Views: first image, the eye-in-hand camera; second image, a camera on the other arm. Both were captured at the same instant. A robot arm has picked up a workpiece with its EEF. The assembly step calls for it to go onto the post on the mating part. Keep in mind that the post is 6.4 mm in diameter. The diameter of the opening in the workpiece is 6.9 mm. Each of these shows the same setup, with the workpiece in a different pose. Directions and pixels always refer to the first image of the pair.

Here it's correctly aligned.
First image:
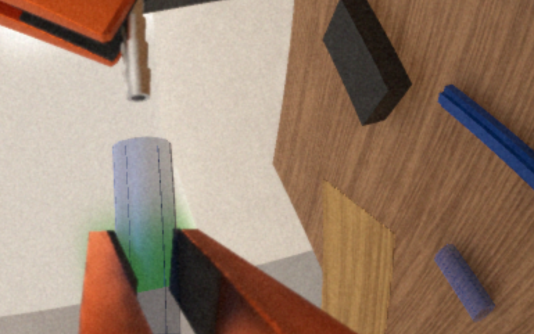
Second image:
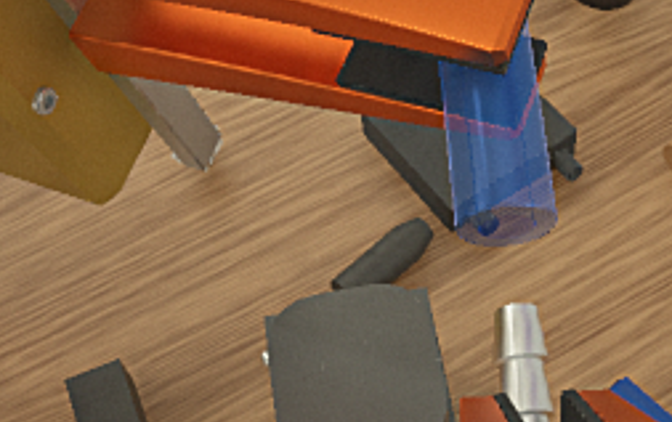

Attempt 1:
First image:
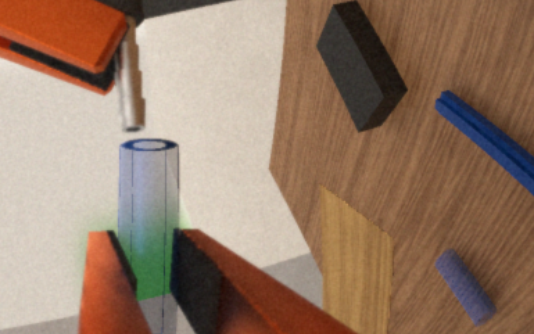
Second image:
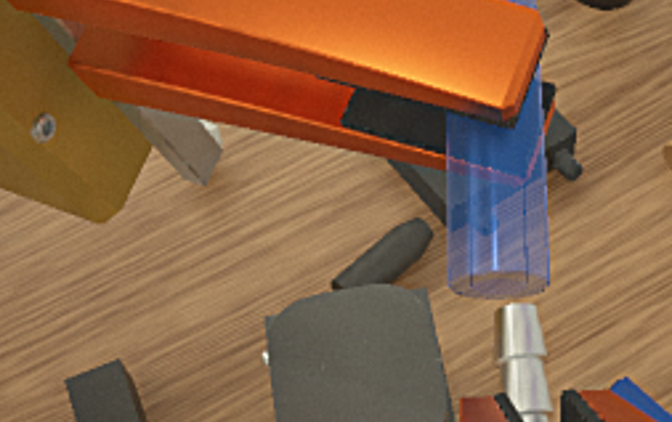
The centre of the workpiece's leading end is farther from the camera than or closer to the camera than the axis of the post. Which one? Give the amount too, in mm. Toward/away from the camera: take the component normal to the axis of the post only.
1 mm closer
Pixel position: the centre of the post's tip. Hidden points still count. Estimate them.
(133, 129)

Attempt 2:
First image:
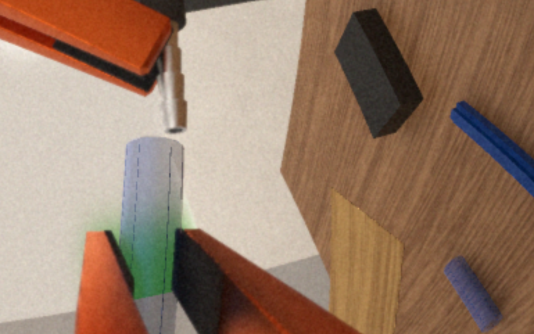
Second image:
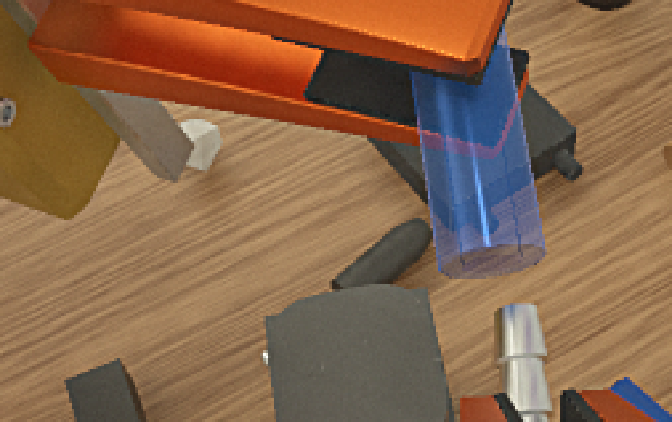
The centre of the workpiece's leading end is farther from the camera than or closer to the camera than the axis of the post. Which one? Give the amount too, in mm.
3 mm closer
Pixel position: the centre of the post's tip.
(175, 130)

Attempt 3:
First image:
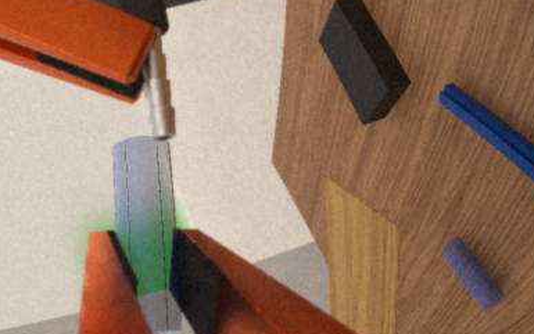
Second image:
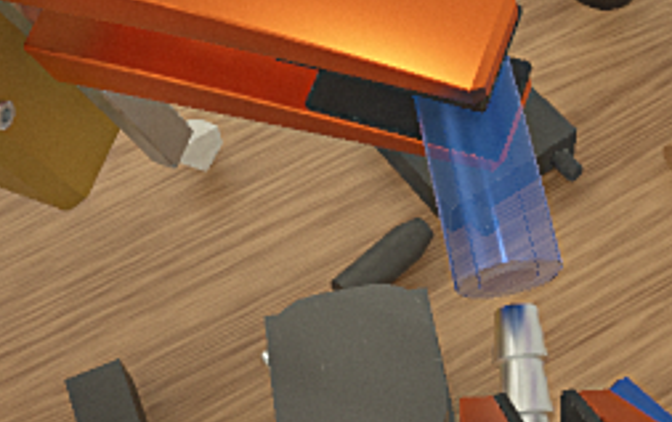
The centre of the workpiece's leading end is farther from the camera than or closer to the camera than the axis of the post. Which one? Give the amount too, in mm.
1 mm closer
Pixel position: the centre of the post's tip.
(164, 137)
